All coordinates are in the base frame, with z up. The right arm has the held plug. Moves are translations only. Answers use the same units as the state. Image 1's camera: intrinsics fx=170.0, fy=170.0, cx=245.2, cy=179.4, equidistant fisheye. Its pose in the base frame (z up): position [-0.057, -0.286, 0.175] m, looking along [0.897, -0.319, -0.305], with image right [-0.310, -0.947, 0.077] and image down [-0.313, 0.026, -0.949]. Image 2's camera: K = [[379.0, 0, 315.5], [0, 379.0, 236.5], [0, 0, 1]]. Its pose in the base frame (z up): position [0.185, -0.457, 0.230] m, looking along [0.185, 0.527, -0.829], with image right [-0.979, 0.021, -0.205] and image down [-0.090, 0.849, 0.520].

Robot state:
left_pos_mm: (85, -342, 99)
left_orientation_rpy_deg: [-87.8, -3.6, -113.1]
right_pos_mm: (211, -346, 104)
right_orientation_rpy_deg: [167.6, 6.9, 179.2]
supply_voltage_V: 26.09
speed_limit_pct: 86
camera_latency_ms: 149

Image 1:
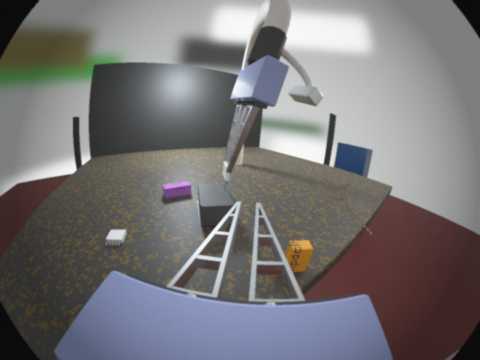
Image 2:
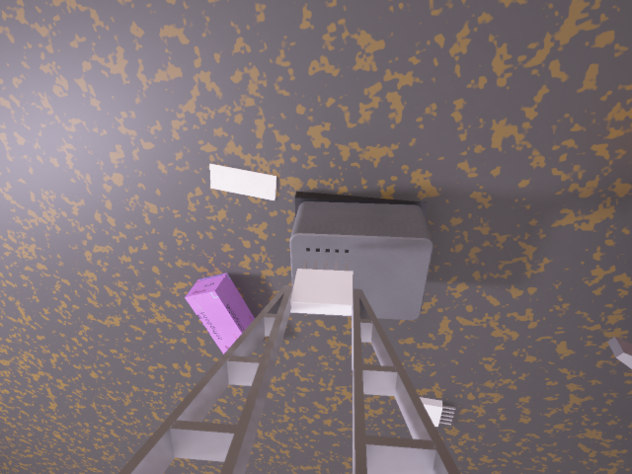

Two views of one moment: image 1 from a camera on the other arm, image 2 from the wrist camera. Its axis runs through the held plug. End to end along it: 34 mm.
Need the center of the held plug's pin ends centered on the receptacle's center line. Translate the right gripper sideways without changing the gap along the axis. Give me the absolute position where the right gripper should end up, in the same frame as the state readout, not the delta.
(211, -346, 104)
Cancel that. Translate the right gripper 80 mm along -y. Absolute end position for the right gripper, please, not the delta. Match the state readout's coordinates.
(211, -426, 104)
